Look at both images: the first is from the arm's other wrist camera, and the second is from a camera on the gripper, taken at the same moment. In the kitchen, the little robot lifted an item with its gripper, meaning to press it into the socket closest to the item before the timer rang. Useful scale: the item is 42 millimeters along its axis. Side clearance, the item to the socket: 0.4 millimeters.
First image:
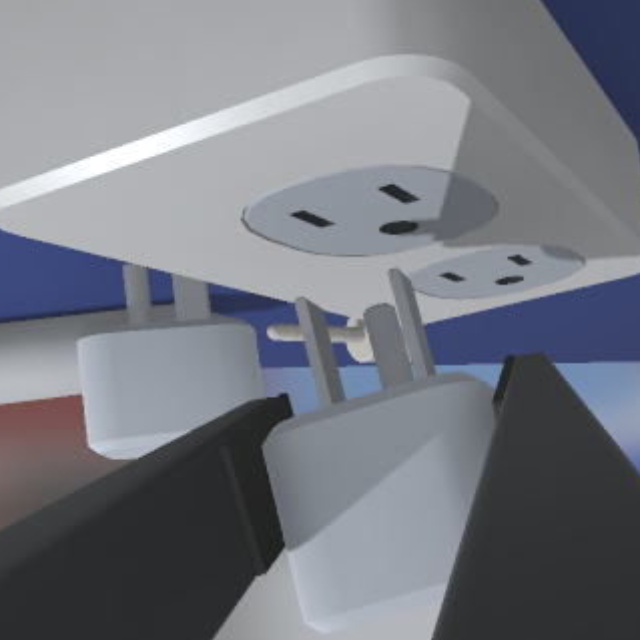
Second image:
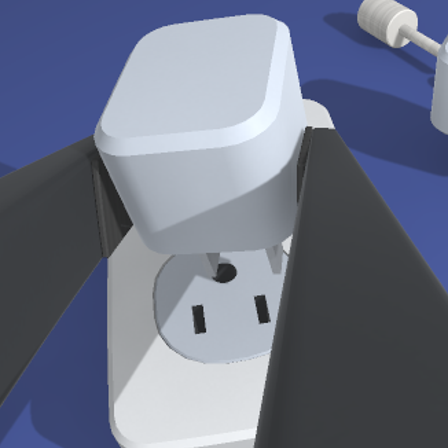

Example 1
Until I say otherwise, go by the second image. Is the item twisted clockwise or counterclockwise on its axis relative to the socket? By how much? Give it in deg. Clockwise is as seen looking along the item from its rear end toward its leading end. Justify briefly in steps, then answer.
Across its leading end, its midline runs from (215, 245) to (284, 241)
Matched to the socket, that would run from (214, 252) to (283, 234)
So it's rolled about 15° clockwise
Answer: 15 degrees clockwise
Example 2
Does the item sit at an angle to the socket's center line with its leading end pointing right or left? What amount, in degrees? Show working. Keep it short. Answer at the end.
Leading end at (249, 243)
30 mm back along its center line: (210, 126)
If it were straight, that would be at (234, 121)
The difference has a component of 24.5 px left
At about 5.96 px/mm, that's 24.5 / 5.96 = 4.1 mm
Its rear end leans asin(4.1 / 30) = 8° that way, so its leading end points right
Answer: 8 degrees right
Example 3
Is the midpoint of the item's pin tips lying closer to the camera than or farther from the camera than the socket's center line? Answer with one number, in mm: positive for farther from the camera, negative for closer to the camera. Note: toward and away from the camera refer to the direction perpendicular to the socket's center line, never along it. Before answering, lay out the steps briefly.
The second image: leading end at (249, 243), socket at (227, 294)
The first image: leading end at (365, 298), socket at (376, 217)
Let g be the gap along the axis, d the offset away from the second image's camera, and s the offset to the right in the second image
s ≈ 5.9 mm
In the second image it looks 9.1 mm out along the axis: 0.63 g + 0.77 d - 0.03 s = 9.1
In the first image it looks 10.6 mm out along the axis: 0.94 g + 0.29 d + 0.15 s = 10.6
Solving: g = 8.9 mm, d = 4.8 mm
Answer: 4.8
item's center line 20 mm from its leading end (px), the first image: (402, 436)
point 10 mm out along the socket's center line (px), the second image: (221, 261)
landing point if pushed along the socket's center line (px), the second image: (252, 272)
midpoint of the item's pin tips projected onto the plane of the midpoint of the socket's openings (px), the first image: (356, 236)
